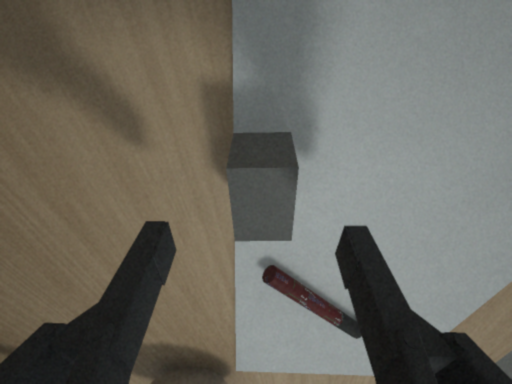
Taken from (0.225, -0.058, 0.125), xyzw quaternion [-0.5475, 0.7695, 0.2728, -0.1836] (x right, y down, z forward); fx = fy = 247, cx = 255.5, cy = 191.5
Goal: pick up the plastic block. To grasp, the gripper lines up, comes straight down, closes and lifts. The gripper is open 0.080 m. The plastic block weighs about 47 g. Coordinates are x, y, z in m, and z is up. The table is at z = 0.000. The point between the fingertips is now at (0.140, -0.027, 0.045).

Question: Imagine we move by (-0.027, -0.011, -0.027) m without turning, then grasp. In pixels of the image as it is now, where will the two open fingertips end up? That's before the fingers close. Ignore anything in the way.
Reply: (223, 227) and (353, 230)

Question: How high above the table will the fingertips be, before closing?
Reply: 0.019 m

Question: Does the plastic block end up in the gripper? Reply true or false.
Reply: false

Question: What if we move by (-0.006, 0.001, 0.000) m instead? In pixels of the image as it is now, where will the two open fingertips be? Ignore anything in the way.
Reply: (177, 244) and (339, 248)

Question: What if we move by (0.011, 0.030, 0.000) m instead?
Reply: (106, 234) and (272, 238)

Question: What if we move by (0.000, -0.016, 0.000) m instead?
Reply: (201, 229) and (373, 233)

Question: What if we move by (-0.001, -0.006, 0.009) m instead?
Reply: (180, 250) and (358, 254)

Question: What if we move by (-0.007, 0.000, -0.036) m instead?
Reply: (195, 199) and (326, 202)

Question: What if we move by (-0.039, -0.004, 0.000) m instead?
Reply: (214, 278) and (355, 281)
